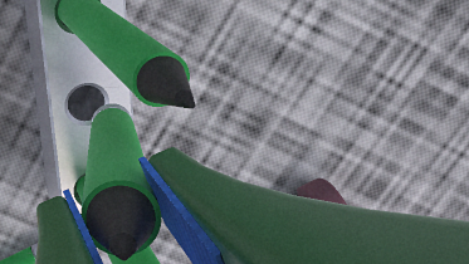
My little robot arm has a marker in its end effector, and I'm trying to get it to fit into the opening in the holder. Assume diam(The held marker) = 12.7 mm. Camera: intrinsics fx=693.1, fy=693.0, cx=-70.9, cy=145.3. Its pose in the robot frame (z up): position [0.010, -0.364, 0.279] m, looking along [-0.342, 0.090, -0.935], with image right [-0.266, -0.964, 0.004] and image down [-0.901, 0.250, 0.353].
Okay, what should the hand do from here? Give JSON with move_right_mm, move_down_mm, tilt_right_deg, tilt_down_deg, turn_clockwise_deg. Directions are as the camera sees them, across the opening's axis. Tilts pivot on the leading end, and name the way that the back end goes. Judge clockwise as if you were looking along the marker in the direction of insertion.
{"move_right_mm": -1.6, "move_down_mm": 2.7, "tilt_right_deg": 14, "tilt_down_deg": 10, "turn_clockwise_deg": 0}
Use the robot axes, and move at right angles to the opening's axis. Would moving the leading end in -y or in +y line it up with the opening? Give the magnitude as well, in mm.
+y, 2.3 mm
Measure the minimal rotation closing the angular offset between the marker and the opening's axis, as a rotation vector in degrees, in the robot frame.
[11, -14, 0]
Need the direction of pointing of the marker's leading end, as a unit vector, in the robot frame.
[-0.24, -0.19, -0.95]
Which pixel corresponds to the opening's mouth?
(87, 104)
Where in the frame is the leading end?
(111, 122)
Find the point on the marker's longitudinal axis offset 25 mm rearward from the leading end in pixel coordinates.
(112, 134)
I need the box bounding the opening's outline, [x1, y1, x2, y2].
[68, 86, 105, 122]
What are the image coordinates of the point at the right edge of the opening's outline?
(105, 104)
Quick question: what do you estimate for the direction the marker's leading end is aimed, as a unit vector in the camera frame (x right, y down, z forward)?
[0.24, -0.17, 0.96]
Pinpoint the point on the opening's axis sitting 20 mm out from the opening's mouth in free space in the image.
(99, 122)
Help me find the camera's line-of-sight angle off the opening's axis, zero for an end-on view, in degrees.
22°
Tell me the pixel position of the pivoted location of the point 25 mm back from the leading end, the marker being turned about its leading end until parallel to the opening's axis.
(133, 150)
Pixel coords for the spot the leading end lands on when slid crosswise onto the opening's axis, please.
(106, 130)
